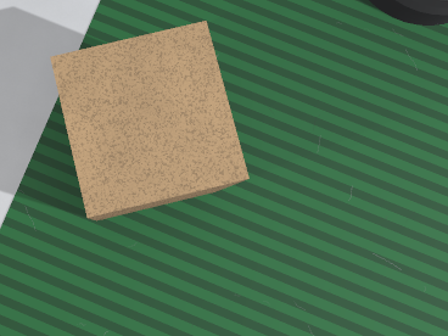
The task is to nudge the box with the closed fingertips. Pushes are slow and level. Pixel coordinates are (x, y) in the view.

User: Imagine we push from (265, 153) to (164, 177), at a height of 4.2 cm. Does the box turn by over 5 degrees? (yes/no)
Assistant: yes
